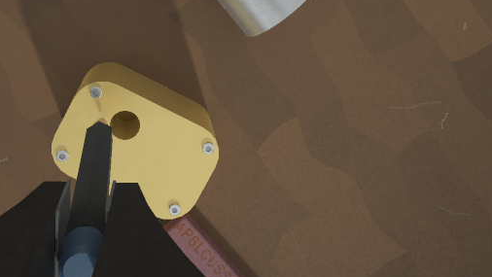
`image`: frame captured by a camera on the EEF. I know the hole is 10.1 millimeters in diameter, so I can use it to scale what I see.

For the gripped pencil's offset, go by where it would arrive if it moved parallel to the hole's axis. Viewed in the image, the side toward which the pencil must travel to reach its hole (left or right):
Right

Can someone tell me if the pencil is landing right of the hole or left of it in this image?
It's landing left of it.

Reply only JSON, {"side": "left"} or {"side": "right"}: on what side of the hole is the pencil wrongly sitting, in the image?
{"side": "left"}

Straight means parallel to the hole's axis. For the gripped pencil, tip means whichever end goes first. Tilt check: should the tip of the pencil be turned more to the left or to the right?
right

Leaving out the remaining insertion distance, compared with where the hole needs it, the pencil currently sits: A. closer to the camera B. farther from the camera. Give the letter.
A

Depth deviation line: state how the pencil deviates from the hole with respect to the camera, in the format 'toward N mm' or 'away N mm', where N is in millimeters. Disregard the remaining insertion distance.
toward 1.5 mm

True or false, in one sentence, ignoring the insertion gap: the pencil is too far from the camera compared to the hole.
False, it is not too far from the camera.
